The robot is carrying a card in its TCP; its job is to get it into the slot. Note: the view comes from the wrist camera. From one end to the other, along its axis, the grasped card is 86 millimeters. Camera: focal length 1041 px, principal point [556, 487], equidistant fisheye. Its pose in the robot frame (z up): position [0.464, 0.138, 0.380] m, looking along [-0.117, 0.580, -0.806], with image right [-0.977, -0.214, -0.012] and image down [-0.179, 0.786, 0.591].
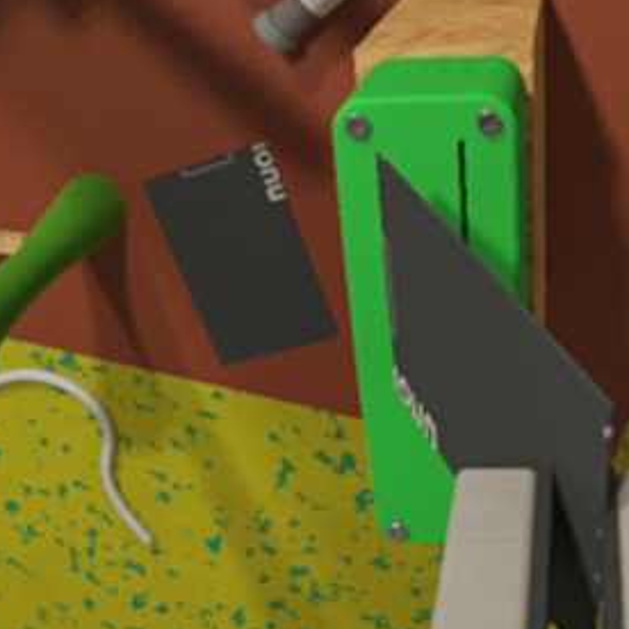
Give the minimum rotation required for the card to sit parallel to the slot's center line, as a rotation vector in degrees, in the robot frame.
[0, 29, 0]

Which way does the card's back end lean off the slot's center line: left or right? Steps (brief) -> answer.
Tip at [387, 276]
50 mm back along its center line: [491, 416]
If it were straight, that would be at [339, 411]
The difference has a component of 149.7 px right
At about 6.3 px/mm, that's 149.7 / 6.3 = 23.8 mm
Its back end leans asin(23.8 / 50) = 28° that way, so its tip points left
Final answer: right

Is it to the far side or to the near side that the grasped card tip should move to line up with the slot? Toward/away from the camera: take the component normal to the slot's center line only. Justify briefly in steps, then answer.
Tip at [387, 276], slot at [466, 258]
Gap along the axis ≈ 24.7 mm
Pushed straight in, it lands at [404, 229]
Its miss has a component of 11.8 px to the near side
Scale that way ≈ 4.17 px/mm
Offset = 11.8 / 4.17 = 2.8 mm
Final answer: far side

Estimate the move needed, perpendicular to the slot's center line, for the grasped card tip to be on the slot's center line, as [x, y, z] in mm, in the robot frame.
[-14.5, 4.3, 0.0]

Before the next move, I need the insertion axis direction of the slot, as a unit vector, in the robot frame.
[0.00, 0.00, -1.00]

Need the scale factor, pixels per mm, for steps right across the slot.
4.5

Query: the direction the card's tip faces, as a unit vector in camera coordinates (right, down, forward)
[-0.46, -0.60, 0.66]

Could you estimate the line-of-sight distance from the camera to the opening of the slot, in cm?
23.0 cm

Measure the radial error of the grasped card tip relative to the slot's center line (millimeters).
15.1 mm
